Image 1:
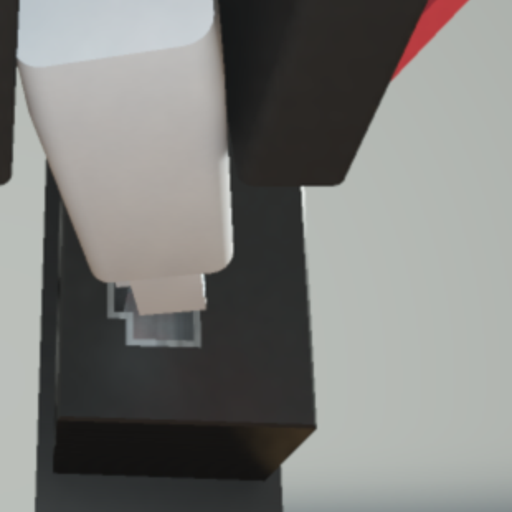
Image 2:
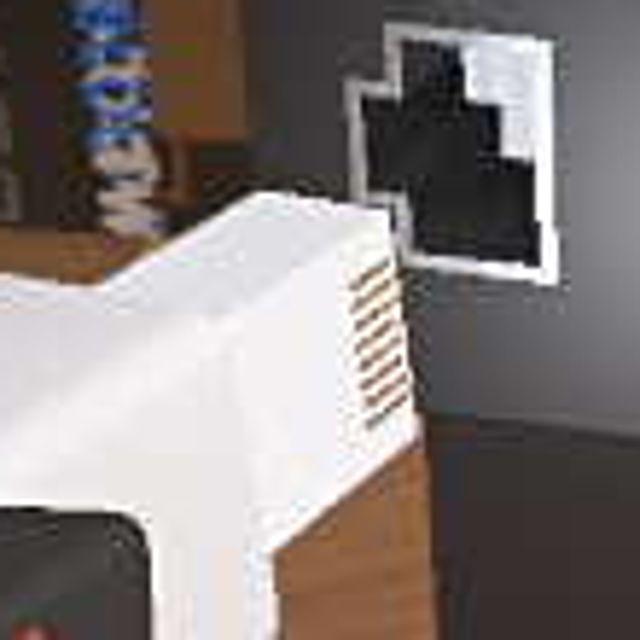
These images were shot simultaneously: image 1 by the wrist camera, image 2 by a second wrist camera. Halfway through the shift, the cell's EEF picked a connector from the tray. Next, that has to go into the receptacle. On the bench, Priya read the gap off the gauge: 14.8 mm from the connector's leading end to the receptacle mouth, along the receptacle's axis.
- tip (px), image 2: [343, 312]
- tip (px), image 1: [169, 260]

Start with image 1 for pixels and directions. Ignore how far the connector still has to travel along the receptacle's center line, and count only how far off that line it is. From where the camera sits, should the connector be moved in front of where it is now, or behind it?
behind
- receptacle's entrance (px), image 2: [472, 155]
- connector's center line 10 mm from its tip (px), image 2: [209, 405]
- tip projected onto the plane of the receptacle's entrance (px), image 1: [153, 313]
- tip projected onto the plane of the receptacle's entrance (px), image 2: [453, 200]
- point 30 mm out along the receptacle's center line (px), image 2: [218, 407]
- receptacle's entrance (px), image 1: [162, 292]
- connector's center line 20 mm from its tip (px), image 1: [151, 170]
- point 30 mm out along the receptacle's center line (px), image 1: [203, 162]

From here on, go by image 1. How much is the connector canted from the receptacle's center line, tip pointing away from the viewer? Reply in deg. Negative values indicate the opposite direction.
5.2

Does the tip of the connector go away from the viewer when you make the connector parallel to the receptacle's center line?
no

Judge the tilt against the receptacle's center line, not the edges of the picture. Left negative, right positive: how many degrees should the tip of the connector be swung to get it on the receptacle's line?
-10.4°

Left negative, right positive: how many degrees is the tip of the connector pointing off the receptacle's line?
10.4°
